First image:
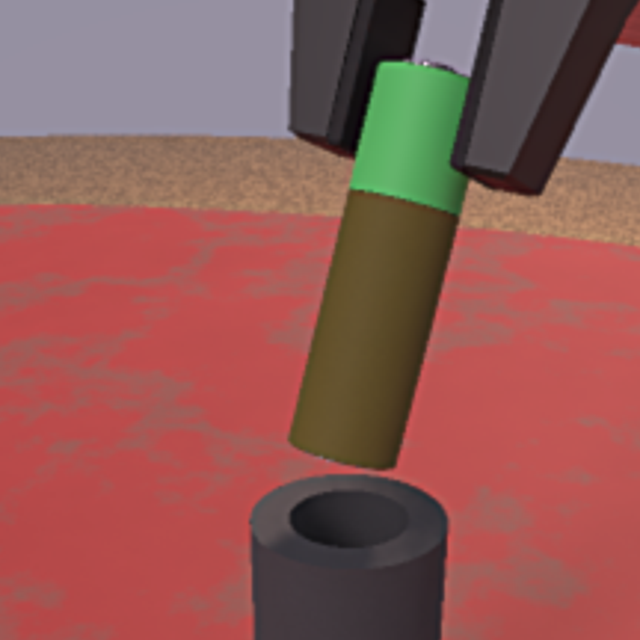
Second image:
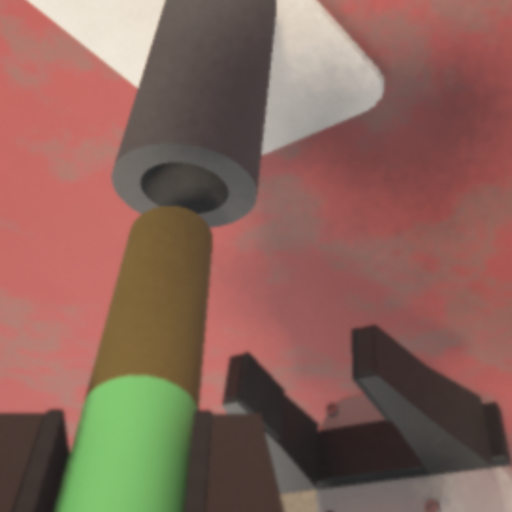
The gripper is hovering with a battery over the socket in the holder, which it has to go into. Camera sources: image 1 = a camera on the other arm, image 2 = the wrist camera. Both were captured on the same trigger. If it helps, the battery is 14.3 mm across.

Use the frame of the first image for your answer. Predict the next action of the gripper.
Swing the battery's back end 13.5 deg left and 16.0 deg to the near side, pivoting on its leading end. Move the battery 1.1 mm right and 0.6 mm to the far side. Then guide it straight in.
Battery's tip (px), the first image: (341, 455)
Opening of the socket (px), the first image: (349, 517)
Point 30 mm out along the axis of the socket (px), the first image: (351, 300)
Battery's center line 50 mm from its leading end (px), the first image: (435, 76)
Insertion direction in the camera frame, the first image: [0.02, 0.84, 0.54]
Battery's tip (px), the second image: (171, 238)
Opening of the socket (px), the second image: (184, 189)
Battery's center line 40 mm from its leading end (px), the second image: (130, 471)
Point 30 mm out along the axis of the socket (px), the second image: (149, 360)
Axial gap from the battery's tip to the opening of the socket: 9.4 mm
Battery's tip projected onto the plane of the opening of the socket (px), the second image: (180, 192)
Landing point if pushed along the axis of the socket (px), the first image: (340, 519)
